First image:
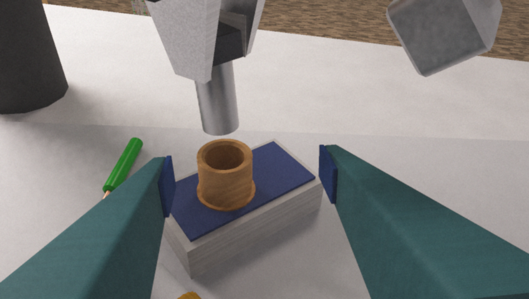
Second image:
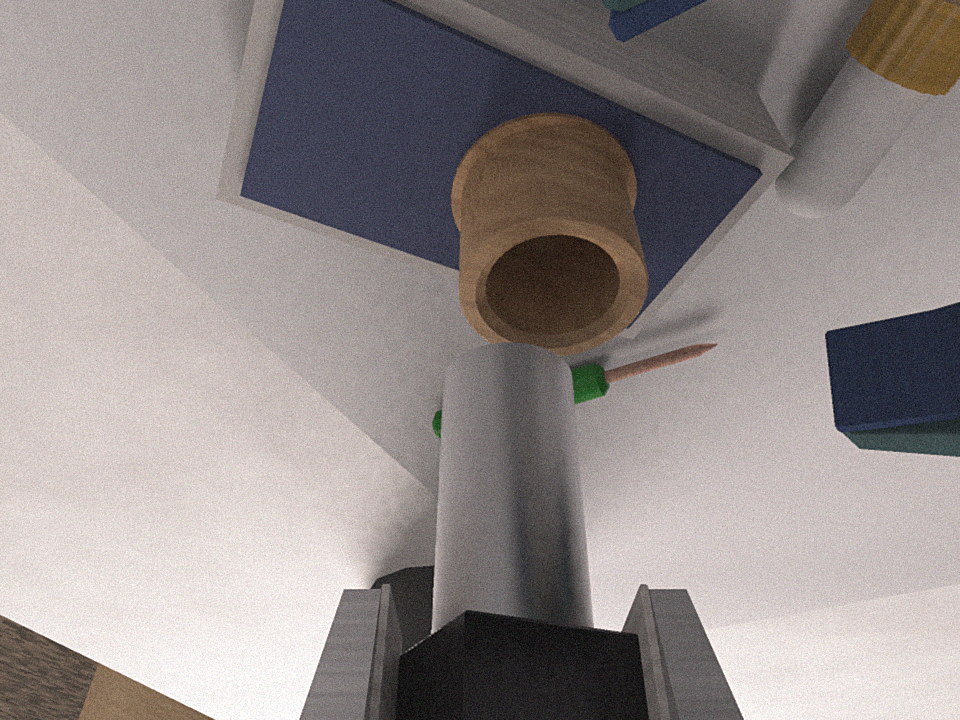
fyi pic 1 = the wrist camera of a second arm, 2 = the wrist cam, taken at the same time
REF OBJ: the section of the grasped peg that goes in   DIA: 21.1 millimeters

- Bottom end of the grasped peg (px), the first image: (220, 125)
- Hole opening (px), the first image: (224, 154)
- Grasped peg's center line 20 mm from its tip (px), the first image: (216, 94)
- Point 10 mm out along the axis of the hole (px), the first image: (223, 140)
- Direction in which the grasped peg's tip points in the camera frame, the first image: [0.05, 0.81, 0.58]
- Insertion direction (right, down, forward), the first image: [-0.03, 0.78, 0.62]
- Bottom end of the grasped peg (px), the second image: (507, 381)
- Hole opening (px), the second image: (553, 295)
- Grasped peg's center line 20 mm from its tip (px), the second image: (509, 493)
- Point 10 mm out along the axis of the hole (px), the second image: (557, 338)
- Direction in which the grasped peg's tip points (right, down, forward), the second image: [0.01, -0.80, 0.59]
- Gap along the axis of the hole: 12.8 mm
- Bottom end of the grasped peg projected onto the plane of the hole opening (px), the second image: (505, 326)
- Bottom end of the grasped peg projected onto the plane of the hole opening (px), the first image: (221, 143)
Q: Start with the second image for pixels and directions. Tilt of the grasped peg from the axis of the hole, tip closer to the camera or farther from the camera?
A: Closer
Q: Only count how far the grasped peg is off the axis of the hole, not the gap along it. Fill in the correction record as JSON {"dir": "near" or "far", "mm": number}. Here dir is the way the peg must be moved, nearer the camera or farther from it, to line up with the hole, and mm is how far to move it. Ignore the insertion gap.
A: {"dir": "near", "mm": 6.6}
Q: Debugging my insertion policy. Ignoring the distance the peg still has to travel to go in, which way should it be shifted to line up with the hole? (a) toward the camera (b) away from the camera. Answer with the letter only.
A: a
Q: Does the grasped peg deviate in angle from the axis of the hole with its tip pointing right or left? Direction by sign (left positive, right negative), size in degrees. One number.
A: -1
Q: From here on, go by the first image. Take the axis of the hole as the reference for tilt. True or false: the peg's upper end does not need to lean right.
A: false
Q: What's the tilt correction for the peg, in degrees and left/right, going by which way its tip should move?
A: 4° left
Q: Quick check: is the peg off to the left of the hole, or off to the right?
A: It's off to the left.
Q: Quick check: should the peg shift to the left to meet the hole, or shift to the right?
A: It should shift to the right.
